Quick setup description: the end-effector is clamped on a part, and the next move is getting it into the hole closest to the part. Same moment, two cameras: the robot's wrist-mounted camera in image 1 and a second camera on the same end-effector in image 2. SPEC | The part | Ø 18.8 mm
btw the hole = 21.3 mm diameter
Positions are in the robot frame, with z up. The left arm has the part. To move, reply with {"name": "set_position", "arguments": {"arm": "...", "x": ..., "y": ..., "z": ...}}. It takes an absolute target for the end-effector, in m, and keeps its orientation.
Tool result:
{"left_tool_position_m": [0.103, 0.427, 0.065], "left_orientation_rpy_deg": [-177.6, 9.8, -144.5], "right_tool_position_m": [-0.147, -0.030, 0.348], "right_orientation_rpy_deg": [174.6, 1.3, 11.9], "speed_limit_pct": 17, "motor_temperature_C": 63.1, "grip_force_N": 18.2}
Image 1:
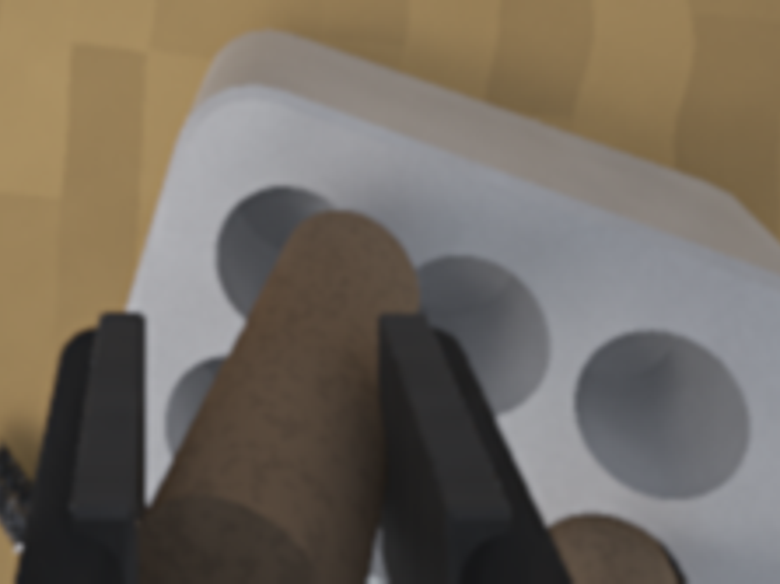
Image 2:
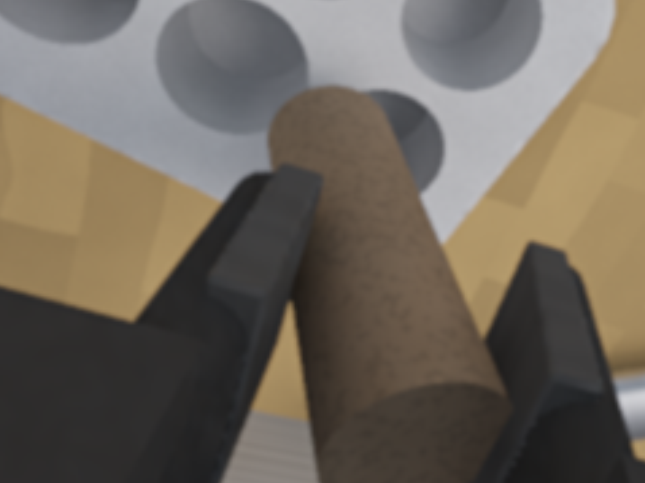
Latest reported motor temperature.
63.1 C
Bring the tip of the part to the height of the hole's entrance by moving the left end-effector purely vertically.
{"name": "set_position", "arguments": {"arm": "left", "x": 0.103, "y": 0.427, "z": 0.063}}
